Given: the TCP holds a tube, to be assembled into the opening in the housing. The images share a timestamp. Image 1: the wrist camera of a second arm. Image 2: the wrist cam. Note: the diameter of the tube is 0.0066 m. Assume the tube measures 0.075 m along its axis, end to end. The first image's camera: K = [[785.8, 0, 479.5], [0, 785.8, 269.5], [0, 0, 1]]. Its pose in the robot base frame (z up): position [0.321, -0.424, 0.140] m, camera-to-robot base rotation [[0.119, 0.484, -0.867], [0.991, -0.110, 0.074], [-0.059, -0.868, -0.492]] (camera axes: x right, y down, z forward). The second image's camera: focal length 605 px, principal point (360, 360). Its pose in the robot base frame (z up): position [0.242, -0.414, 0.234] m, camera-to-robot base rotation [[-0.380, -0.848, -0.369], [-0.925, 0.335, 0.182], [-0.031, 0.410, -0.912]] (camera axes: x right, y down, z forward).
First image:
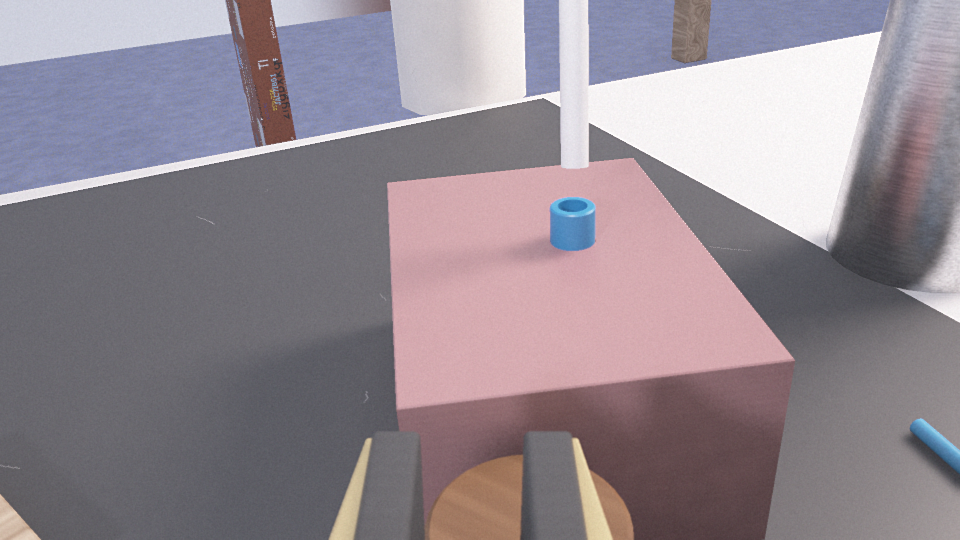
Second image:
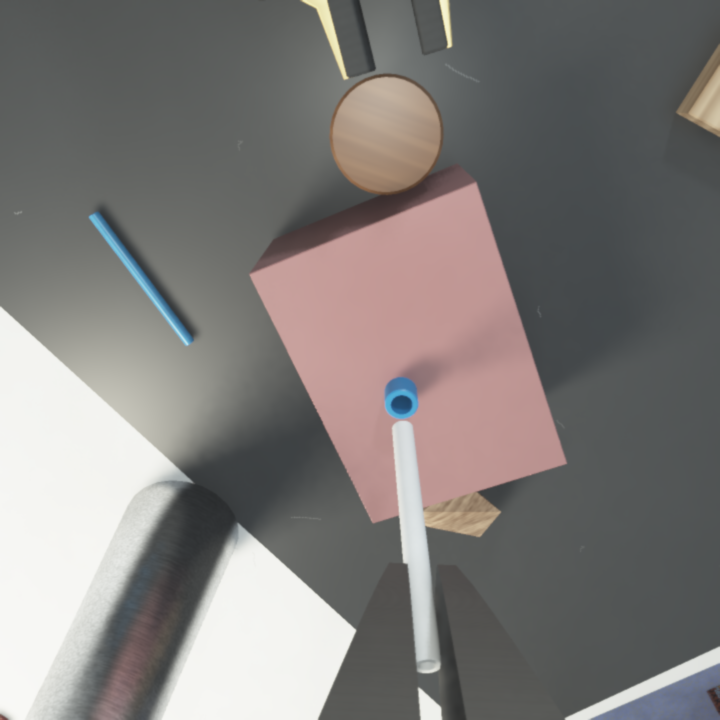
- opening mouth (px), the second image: (401, 404)

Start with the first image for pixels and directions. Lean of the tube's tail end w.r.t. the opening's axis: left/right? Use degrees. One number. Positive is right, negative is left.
0

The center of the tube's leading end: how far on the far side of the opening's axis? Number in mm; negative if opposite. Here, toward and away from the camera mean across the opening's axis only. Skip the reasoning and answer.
4

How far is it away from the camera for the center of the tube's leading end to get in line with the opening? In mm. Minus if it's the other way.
-4
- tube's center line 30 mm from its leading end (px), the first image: (573, 37)
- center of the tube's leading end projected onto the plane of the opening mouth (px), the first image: (574, 199)
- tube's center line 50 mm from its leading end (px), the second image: (416, 566)

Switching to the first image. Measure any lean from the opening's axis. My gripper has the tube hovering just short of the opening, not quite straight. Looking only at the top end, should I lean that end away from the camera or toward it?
Toward the camera.

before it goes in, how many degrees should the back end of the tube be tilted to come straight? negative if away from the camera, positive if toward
+14°
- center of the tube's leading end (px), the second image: (402, 428)
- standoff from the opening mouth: 9 mm
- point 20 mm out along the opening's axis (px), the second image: (403, 436)
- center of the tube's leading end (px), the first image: (574, 166)
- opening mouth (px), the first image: (572, 205)
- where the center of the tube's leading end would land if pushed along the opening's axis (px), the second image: (401, 415)
